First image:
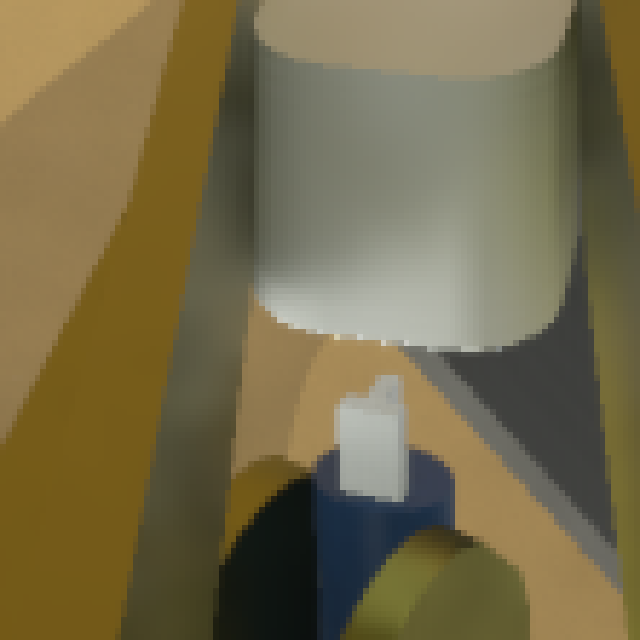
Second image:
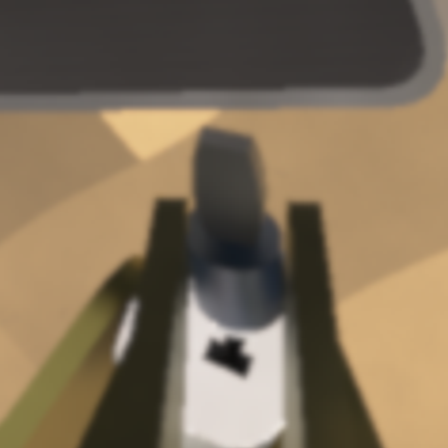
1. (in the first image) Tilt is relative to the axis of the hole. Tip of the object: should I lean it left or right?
Right.
